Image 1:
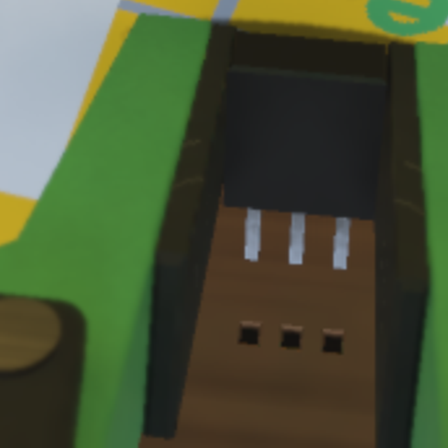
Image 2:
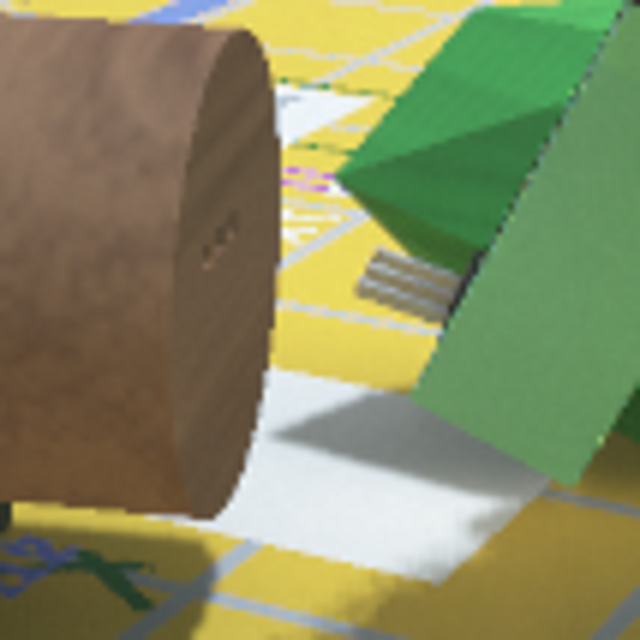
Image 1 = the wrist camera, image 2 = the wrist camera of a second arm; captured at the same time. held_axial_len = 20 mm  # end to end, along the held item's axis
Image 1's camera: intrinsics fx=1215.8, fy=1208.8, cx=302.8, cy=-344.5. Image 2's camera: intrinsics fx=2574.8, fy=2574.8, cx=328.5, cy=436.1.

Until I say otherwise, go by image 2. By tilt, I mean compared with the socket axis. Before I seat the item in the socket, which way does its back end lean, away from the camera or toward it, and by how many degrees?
Away from the camera, by 5 degrees.
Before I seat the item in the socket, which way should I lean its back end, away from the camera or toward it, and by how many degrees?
Toward the camera, by 5 degrees.
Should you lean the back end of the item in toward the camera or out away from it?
toward
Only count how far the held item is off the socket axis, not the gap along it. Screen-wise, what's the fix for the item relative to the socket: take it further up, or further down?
Take it further up on the screen.
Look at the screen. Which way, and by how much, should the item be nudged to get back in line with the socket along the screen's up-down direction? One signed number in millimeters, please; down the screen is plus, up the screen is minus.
-1.4 mm
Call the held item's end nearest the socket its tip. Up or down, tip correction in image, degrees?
Down 15°
